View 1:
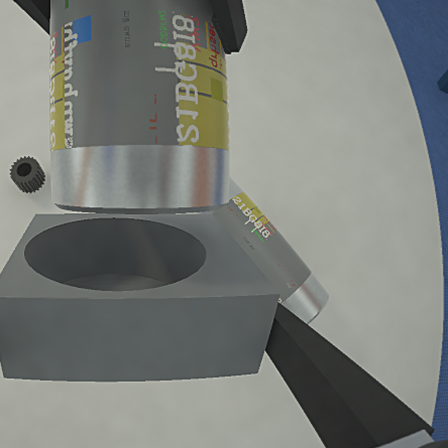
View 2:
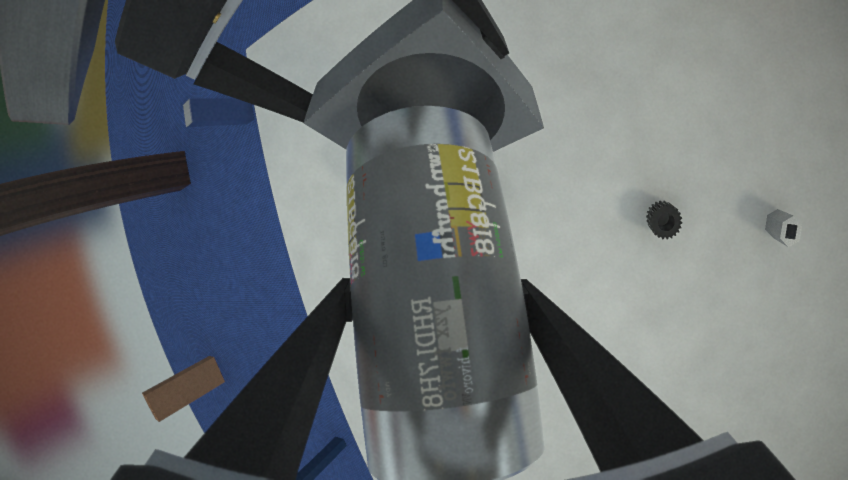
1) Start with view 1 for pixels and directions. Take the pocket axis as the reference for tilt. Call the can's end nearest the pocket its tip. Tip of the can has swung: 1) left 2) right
2

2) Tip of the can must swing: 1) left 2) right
1

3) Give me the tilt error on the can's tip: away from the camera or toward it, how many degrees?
Toward the camera, 11°

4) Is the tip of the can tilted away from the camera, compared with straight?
No

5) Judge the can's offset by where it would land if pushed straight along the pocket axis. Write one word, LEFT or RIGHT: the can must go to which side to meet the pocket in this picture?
LEFT

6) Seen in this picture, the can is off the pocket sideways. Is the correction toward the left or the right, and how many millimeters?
Toward the left, 9.1 mm

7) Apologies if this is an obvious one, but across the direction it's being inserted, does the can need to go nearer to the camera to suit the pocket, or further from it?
nearer

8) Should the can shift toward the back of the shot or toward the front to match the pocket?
Toward the front
